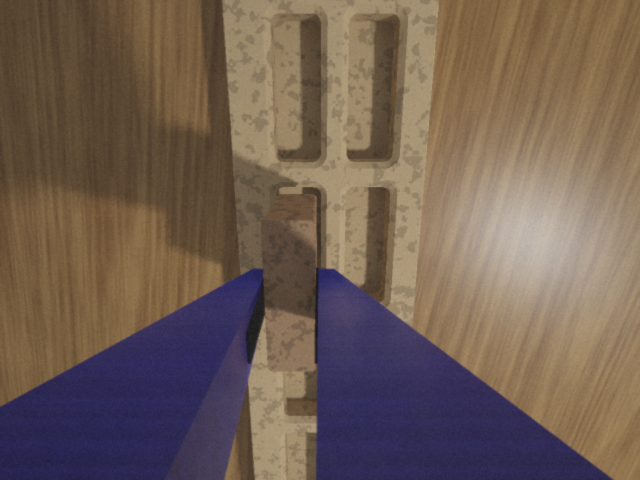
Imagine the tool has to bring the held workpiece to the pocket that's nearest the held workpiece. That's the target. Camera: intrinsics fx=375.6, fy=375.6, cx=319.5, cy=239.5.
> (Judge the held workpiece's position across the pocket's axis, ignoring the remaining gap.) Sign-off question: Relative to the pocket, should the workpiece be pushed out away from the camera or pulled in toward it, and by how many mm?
Out away from the camera, 0.7 mm
